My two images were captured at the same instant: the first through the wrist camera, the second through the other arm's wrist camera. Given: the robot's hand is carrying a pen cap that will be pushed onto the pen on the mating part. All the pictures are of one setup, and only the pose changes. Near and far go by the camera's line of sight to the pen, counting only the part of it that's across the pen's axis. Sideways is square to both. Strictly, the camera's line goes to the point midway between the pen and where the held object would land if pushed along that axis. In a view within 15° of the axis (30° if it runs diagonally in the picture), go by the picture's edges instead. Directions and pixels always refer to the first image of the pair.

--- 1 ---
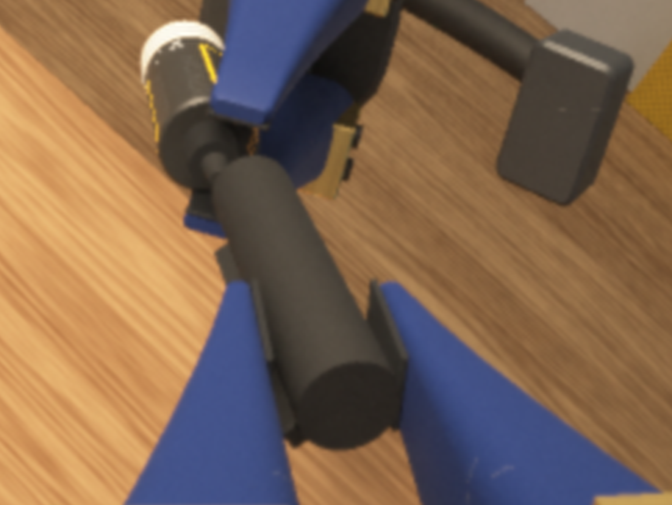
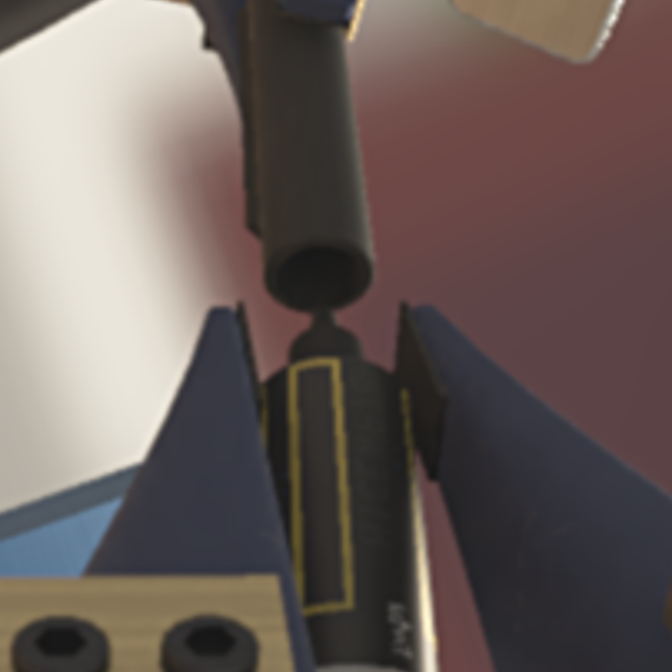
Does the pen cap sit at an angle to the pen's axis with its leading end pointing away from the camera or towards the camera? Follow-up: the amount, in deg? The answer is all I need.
Towards, 3°
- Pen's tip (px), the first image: [219, 179]
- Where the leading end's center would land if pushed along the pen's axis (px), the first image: [250, 190]

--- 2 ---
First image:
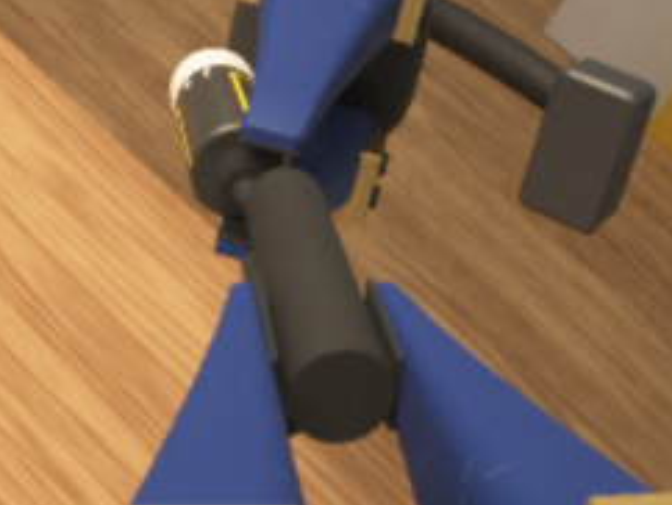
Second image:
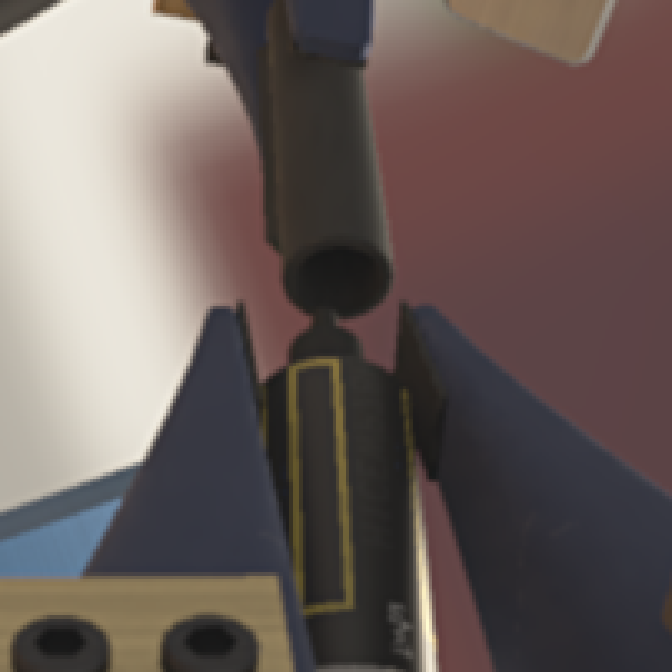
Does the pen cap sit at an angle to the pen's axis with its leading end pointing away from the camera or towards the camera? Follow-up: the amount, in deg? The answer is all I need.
Away, 1°
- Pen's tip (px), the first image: [250, 205]
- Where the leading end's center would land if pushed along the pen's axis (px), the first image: [283, 203]

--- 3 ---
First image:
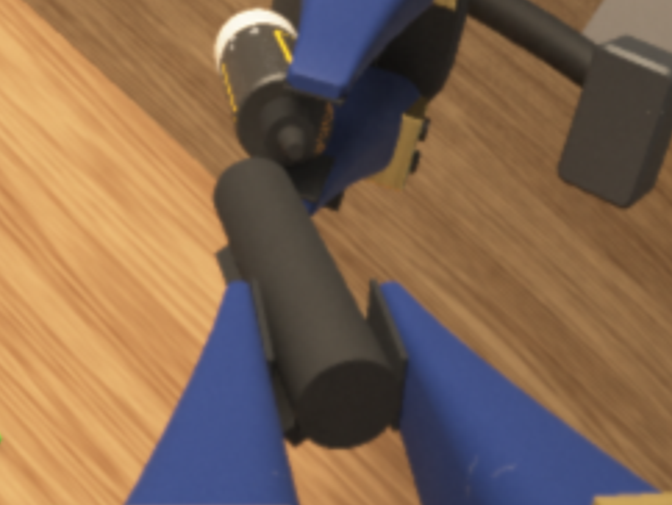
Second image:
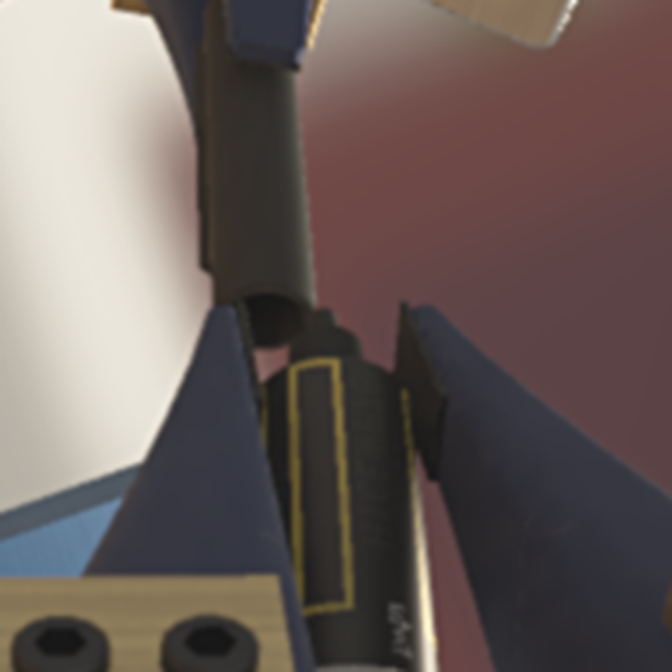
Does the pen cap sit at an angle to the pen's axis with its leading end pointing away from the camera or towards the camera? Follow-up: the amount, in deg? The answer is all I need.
Towards, 5°
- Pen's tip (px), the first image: [295, 151]
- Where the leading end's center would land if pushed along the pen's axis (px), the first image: [248, 180]

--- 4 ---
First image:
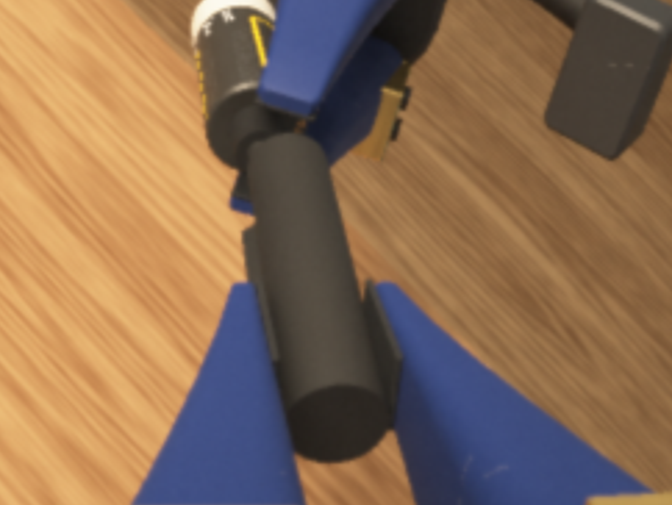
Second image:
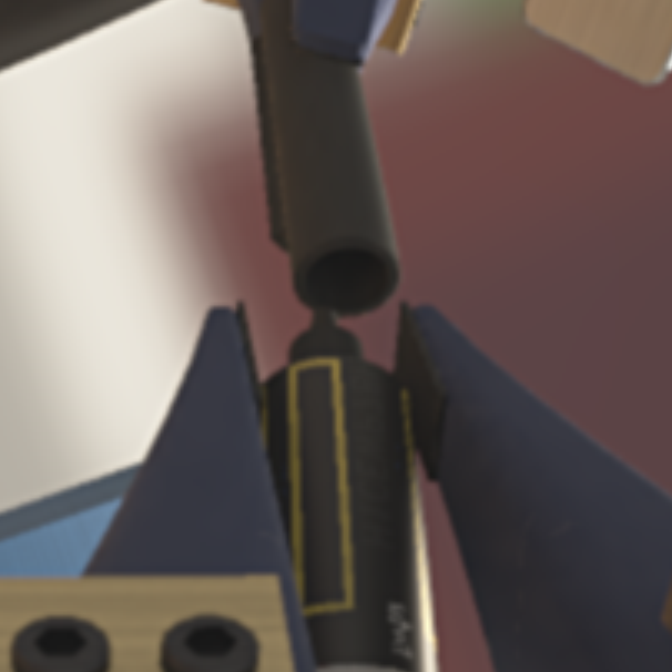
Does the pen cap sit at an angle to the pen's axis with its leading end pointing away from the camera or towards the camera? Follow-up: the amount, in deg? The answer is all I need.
Towards, 3°
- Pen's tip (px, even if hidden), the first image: [264, 170]
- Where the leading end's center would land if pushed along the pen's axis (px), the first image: [285, 158]

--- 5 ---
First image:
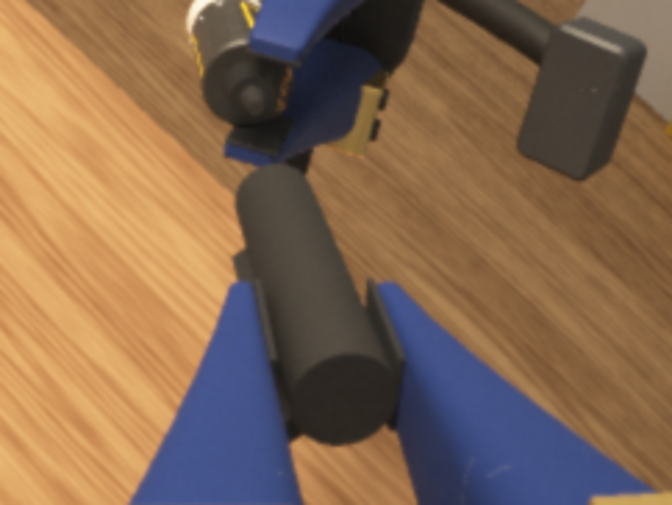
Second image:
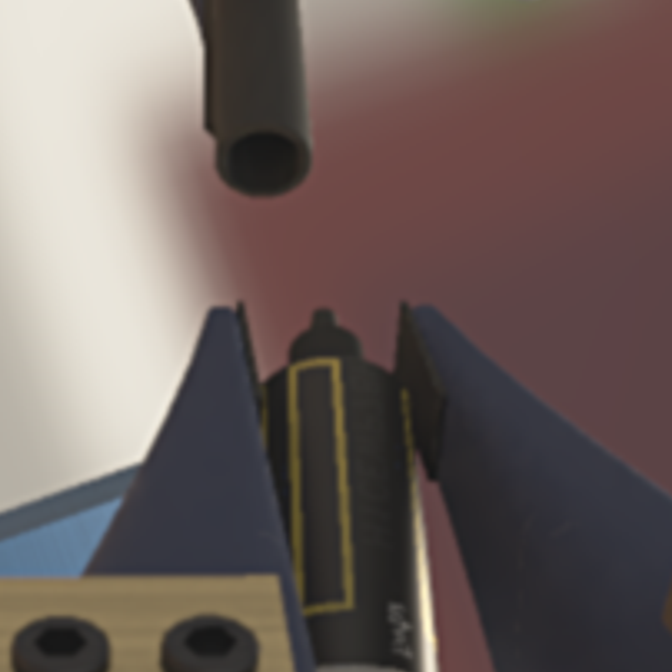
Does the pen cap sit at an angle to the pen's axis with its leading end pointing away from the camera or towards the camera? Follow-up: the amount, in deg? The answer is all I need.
Towards, 1°
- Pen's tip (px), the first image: [255, 108]
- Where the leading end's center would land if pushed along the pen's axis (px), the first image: [256, 144]
